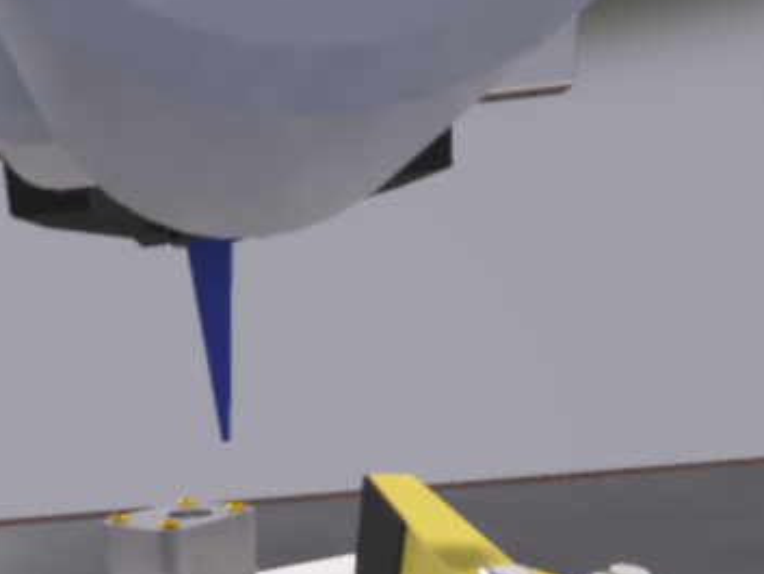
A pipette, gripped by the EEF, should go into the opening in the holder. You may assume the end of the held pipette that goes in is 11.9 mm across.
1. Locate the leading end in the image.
[226, 441]
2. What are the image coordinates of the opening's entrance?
[189, 513]
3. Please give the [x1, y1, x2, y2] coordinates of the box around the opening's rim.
[166, 509, 213, 518]
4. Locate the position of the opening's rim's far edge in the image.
[190, 509]
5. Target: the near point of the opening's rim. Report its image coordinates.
[189, 518]
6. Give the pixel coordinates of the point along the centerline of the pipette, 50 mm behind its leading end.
[209, 243]
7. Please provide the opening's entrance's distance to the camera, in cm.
23.5 cm
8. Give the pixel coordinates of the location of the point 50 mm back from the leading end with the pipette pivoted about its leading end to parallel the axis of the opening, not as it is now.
[217, 242]
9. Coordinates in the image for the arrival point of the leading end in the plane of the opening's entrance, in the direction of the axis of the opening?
[229, 518]
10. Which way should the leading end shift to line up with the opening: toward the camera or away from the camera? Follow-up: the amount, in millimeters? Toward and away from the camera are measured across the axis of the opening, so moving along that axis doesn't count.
Unclear from this view: somewhere between 2 mm toward and 12 mm away. A closer look or another angle would help.
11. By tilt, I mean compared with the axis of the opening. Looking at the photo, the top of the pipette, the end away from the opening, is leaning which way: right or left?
left
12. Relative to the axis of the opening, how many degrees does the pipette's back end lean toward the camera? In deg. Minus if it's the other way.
0
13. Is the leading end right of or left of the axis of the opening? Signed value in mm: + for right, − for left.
11
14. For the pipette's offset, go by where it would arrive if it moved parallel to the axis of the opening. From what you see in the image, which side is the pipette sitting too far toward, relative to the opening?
The right
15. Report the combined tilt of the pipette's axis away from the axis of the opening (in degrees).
2 degrees
